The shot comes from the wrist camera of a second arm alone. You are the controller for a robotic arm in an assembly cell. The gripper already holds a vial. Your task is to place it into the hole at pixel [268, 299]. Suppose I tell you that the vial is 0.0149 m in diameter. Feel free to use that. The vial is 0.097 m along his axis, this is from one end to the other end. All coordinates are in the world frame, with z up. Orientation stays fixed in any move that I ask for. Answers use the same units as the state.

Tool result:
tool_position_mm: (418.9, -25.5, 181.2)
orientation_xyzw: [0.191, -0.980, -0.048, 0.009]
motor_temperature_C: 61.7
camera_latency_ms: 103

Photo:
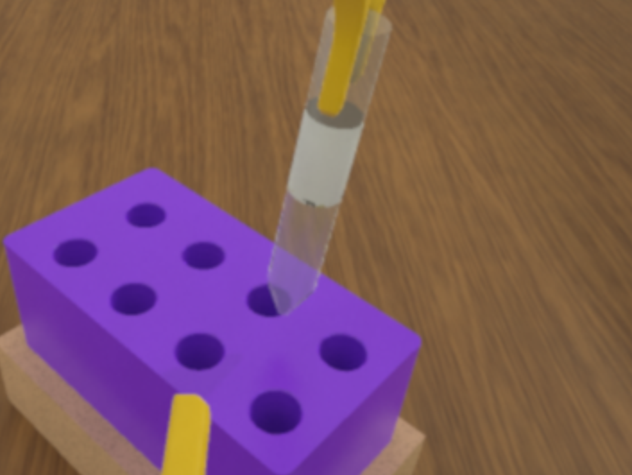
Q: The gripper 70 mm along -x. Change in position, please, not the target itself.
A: (-70.0, 0.0, 0.0)
